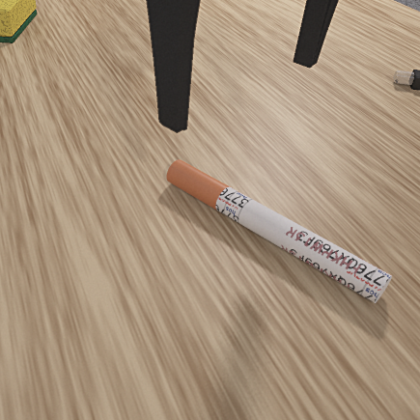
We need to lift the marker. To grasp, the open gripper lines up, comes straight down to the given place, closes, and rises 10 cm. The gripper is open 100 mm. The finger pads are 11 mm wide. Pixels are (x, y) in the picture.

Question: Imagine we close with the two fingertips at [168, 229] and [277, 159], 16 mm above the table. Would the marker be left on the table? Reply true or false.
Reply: true
